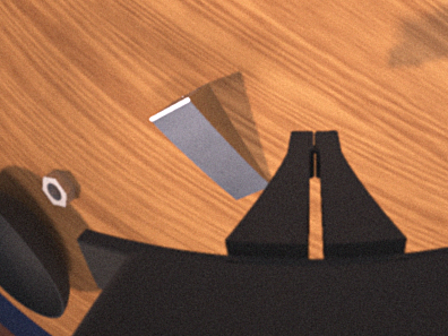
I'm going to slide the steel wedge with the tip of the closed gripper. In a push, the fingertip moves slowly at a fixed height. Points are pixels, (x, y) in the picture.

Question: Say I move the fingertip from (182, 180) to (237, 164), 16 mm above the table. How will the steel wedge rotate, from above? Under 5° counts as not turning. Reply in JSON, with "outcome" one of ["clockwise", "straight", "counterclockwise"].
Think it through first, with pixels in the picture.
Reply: In the picture, it goes mostly right.
The center of mass is at (207, 136).
The push's line passes below the center of mass.
Pushing right, below the center of mass, turns it counterclockwise.
Answer: {"outcome": "counterclockwise"}
